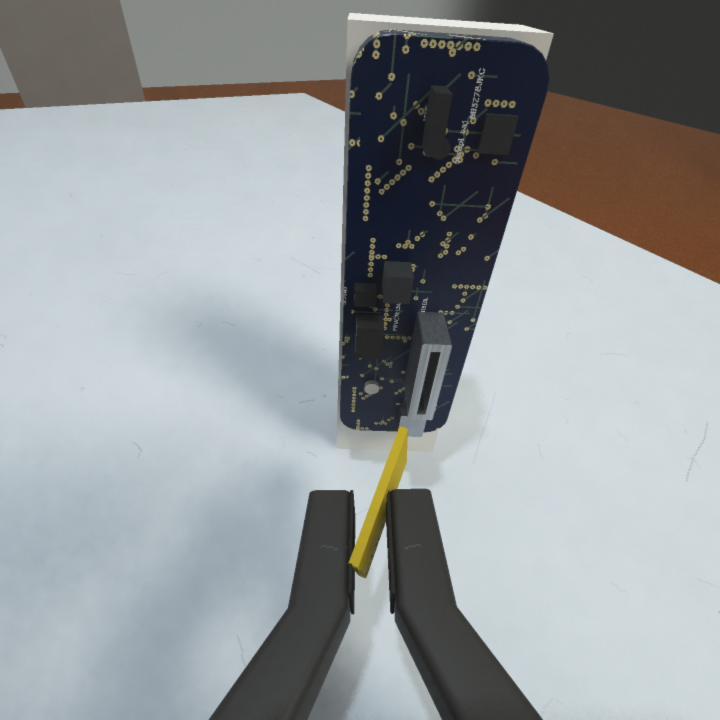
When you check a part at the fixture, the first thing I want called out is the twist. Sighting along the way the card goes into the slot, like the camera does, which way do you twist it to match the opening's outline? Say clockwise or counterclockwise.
clockwise

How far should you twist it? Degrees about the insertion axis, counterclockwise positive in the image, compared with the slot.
-5

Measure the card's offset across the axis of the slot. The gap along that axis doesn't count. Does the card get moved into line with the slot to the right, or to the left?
right

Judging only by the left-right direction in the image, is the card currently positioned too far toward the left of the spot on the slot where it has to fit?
Yes

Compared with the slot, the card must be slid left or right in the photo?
Right

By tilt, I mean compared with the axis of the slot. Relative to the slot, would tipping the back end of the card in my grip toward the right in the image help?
Yes

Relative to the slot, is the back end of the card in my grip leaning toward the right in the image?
No

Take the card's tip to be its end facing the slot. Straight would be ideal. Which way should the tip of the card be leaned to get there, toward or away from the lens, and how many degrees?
Away from the lens, 13°

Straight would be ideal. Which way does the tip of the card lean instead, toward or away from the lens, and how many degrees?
Toward the lens, 13°

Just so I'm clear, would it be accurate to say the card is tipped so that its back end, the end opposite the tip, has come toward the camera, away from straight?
No

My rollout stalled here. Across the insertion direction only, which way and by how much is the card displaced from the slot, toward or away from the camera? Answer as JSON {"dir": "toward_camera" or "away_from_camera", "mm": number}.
{"dir": "away_from_camera", "mm": 6.6}
